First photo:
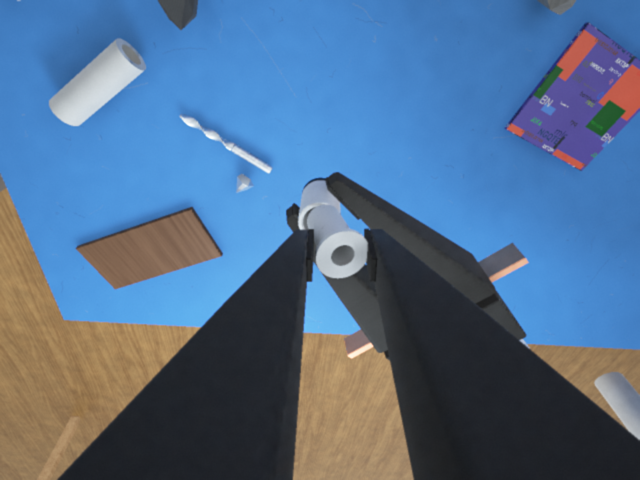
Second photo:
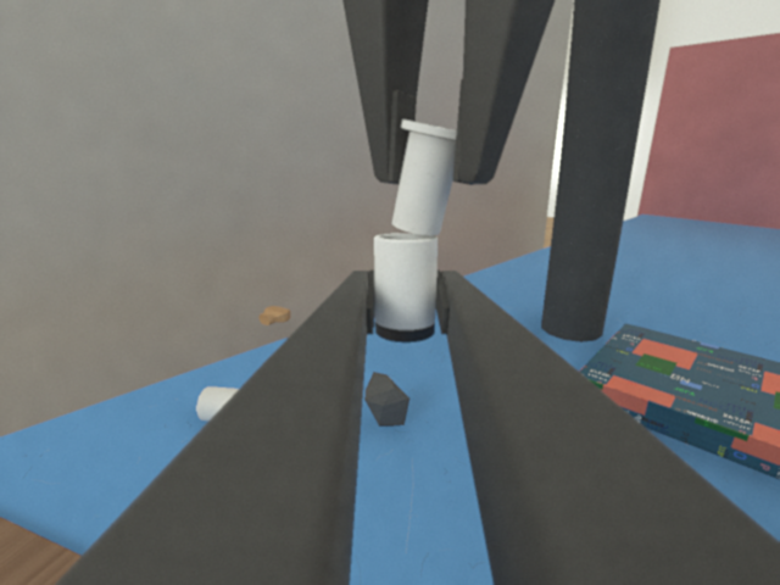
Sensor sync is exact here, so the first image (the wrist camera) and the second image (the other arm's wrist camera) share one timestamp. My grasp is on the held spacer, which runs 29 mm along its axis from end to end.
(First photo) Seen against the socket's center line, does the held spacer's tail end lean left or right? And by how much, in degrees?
14 degrees right
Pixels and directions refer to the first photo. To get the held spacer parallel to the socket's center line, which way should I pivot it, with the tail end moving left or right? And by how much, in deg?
14 degrees left
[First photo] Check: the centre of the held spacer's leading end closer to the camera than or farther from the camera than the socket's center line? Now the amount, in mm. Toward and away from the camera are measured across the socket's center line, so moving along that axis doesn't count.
2.6 mm closer
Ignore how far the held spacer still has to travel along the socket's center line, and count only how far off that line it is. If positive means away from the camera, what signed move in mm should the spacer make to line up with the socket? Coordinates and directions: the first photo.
+2.6 mm
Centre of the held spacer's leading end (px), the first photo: (323, 220)
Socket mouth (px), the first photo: (319, 222)
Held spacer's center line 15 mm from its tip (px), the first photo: (333, 237)
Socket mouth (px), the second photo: (405, 236)
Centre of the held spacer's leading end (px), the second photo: (415, 227)
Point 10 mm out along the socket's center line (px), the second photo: (406, 202)
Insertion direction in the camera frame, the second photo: [0.00, 0.97, 0.25]
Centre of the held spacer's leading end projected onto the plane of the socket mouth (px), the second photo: (415, 236)
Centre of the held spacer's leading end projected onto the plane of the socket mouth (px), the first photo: (323, 217)
